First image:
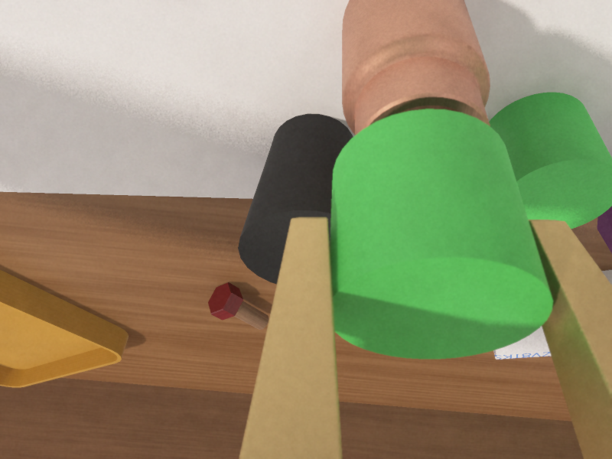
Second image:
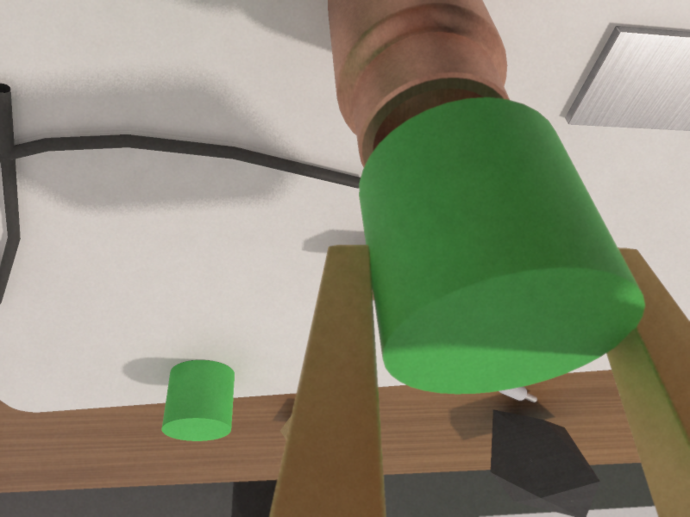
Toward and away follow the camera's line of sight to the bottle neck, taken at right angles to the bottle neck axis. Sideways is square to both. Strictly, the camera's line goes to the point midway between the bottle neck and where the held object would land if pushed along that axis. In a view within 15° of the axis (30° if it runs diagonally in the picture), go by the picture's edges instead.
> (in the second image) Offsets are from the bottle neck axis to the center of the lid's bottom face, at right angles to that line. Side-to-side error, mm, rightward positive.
1.6 mm
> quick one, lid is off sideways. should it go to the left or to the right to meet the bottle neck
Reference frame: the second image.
to the left
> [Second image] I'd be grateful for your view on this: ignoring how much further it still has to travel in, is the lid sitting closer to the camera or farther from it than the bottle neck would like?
farther
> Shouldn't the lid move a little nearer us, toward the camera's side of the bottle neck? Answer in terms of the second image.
Yes
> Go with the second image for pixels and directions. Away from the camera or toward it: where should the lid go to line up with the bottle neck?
Toward it
